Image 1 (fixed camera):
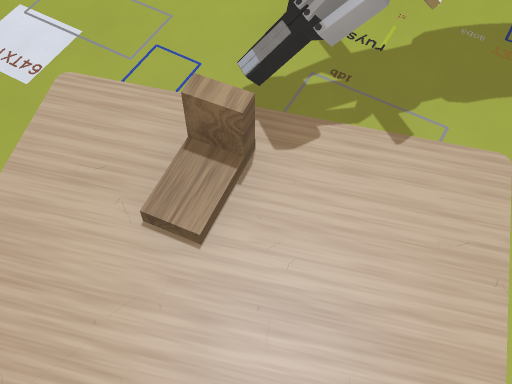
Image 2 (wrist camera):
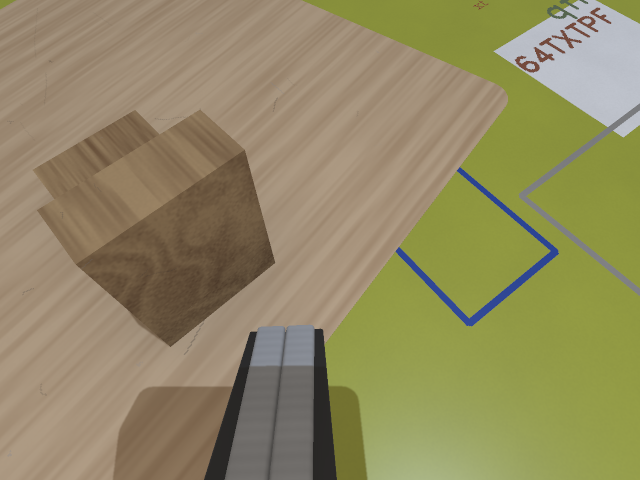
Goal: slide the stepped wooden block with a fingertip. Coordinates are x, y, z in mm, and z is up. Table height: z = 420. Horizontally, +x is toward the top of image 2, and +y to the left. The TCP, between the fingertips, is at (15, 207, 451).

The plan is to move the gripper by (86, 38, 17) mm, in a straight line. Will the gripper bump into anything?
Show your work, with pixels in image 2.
Path of the gripper's tip: (288, 358) to (167, 60)
Height above the table: 31 mm to 48 mm
After 30 mm, a finger hits the stepped wooden block at (207, 222).
Answer: Yes
